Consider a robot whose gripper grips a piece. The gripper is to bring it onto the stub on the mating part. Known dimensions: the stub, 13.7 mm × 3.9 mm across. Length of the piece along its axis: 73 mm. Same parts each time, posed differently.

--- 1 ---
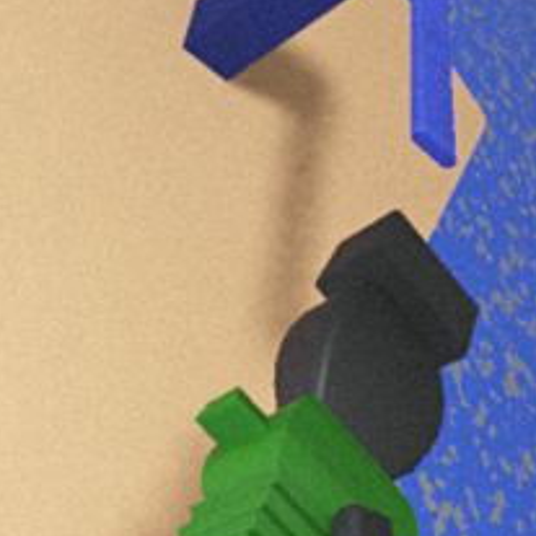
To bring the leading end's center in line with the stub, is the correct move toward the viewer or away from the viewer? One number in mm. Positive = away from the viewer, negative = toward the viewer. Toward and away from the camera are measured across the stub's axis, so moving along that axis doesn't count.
2.3
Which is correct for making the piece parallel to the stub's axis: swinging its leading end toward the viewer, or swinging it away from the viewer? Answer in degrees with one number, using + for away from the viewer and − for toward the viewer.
-22
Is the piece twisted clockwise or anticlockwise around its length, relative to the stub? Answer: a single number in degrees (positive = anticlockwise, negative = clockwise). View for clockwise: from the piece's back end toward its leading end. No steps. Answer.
3
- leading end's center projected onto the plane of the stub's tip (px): (408, 143)

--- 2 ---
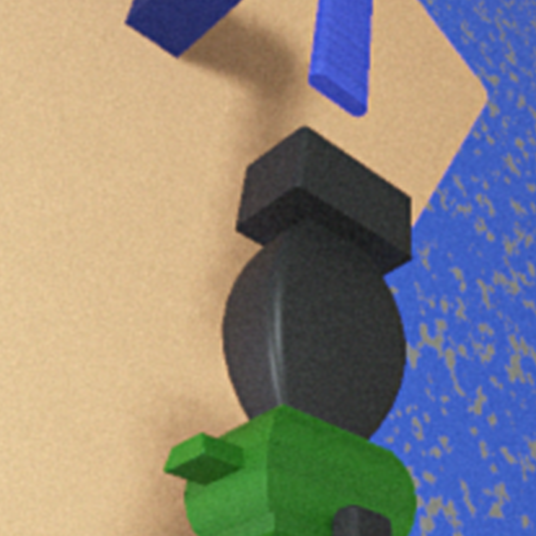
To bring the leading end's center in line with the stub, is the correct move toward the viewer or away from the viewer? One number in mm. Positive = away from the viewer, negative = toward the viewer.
0.0
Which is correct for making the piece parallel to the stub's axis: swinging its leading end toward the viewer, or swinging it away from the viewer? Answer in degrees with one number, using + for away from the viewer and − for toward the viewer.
0
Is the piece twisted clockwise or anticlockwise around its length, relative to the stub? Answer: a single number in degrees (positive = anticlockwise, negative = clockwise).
0
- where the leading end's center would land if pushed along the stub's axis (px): (338, 95)

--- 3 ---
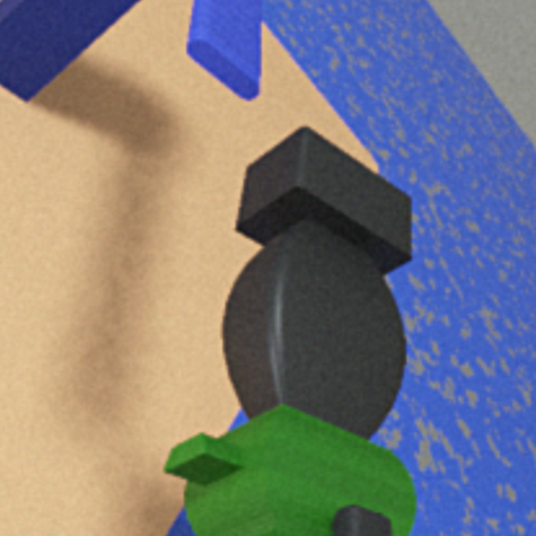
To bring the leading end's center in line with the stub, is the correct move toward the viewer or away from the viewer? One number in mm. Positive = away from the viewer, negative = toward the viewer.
-19.9
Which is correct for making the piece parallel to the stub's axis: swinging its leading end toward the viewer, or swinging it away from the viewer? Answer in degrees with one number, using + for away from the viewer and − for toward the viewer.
8
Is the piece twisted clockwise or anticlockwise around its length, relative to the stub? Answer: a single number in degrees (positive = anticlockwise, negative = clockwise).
5
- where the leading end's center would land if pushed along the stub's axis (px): (329, 169)

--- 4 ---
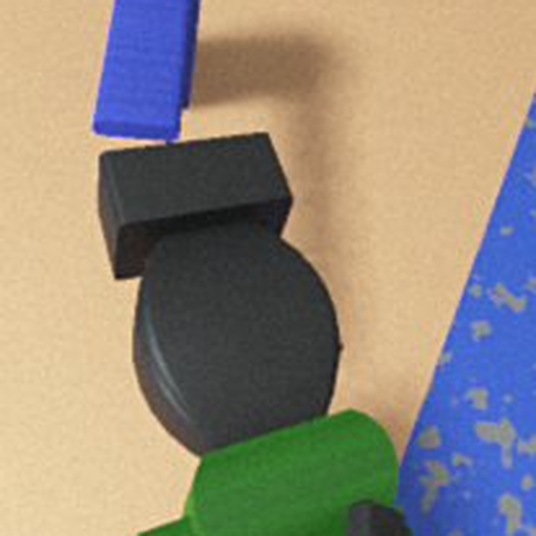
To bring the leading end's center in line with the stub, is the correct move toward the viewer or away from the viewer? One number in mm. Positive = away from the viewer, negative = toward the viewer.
4.3
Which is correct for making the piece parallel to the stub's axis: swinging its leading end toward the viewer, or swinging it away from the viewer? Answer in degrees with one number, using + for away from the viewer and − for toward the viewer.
2
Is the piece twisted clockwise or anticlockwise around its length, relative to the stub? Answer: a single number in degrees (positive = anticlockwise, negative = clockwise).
-1
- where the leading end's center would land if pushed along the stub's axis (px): (187, 118)

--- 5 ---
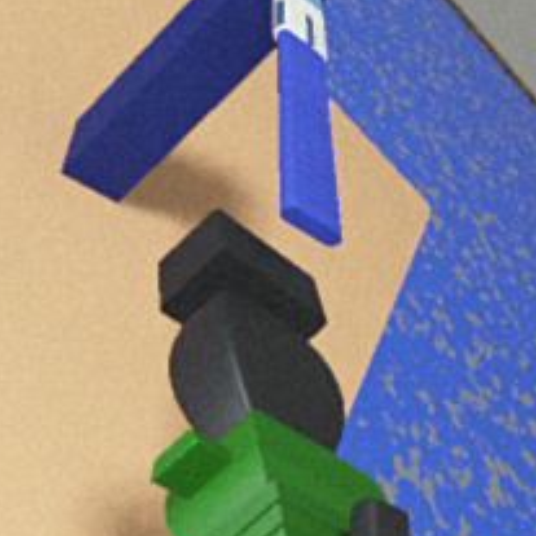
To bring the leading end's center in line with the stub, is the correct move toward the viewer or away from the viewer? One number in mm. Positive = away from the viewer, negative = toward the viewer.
-7.4
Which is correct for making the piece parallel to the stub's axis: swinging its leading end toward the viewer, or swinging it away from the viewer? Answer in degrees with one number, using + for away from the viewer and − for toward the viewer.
-10
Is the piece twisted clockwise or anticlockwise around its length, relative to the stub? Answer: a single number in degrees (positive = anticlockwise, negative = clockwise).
-6
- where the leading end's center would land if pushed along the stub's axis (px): (239, 259)

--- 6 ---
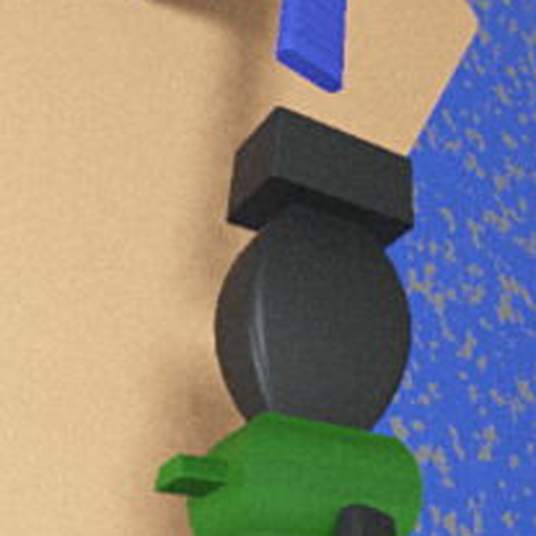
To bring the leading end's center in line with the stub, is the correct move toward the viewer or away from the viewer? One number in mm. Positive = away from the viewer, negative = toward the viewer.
-2.7
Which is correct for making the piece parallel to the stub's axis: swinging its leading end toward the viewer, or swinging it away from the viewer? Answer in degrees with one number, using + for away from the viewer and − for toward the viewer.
0
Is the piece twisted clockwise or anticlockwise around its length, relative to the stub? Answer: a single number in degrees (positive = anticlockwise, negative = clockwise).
11
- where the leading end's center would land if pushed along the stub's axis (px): (328, 84)

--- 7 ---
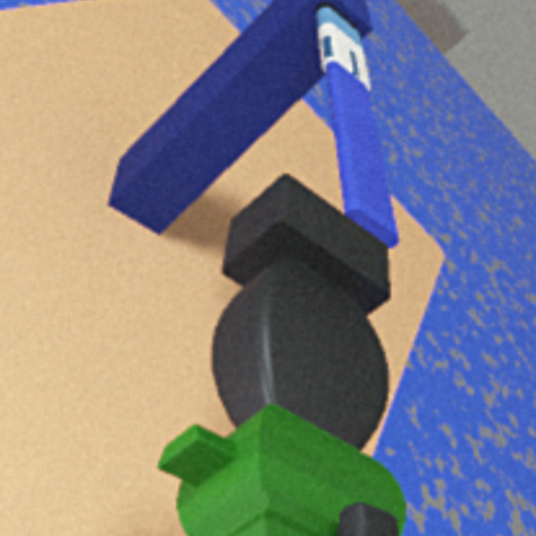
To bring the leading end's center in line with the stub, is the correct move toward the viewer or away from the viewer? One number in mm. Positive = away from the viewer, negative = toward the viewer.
9.8
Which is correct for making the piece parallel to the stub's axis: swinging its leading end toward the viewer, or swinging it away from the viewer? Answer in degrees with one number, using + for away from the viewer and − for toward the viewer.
1
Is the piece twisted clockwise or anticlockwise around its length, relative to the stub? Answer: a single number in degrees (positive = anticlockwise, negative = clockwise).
0
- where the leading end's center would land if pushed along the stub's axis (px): (308, 196)

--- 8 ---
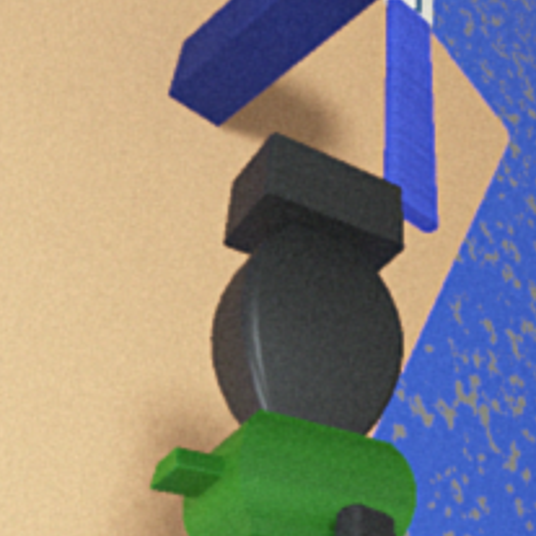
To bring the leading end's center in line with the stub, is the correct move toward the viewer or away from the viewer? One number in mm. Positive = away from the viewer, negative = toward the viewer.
16.1
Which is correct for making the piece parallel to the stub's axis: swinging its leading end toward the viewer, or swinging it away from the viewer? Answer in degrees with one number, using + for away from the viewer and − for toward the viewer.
0
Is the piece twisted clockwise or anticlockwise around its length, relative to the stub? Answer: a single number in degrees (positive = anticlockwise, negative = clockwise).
12
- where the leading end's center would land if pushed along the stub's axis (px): (321, 153)
